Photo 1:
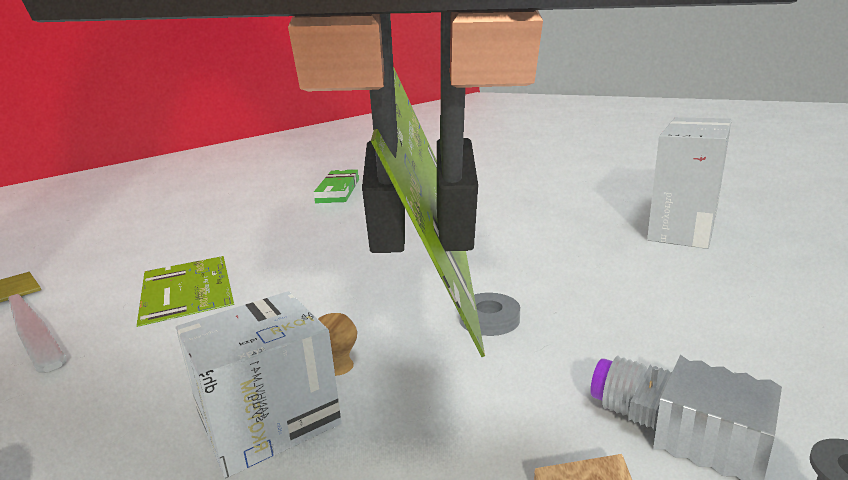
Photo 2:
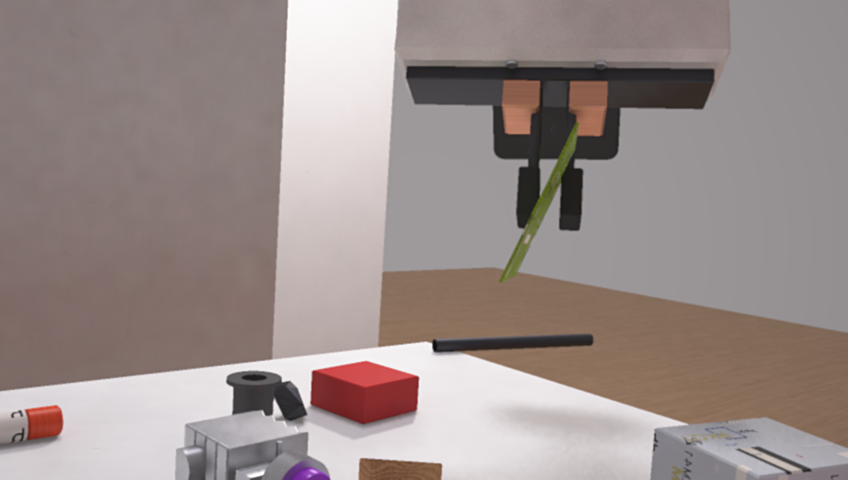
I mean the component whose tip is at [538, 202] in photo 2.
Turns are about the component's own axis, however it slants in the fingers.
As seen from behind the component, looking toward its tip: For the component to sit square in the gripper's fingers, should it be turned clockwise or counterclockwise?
clockwise
